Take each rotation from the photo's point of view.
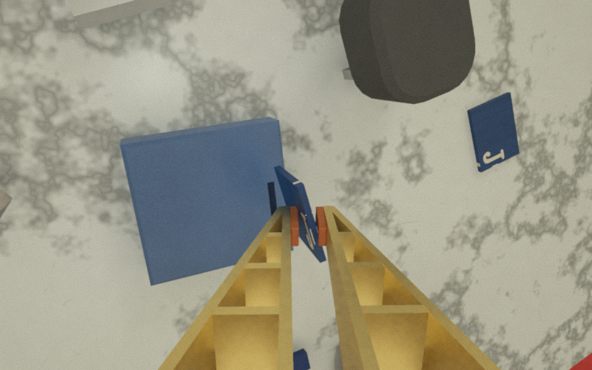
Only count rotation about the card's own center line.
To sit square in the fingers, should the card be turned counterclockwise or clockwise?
clockwise
